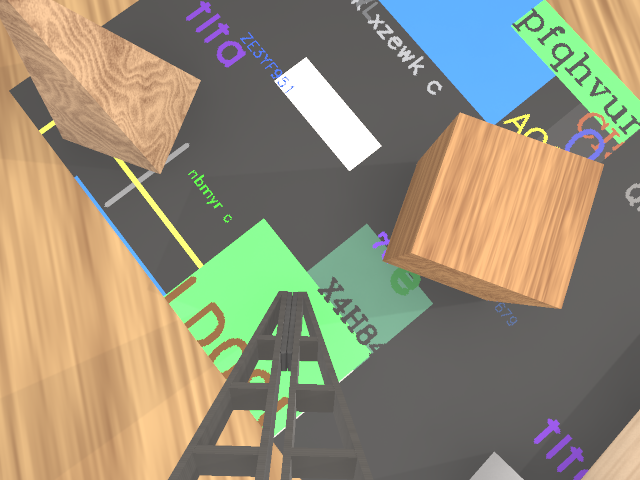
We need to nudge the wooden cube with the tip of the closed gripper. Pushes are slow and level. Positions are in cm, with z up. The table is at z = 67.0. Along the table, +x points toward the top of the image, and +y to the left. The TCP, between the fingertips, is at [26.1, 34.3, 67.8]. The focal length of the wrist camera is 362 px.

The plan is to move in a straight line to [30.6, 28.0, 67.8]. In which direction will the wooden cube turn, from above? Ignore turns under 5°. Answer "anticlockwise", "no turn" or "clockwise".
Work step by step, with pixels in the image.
The push goes from [293, 300] to [432, 202].
In the image, it goes mostly right.
The center of mass is at [475, 220]. Projected to the push's height, it's at [457, 227].
The push's line passes above the center of mass.
Pushing right, above the center of mass, turns it clockwise.
Answer: clockwise
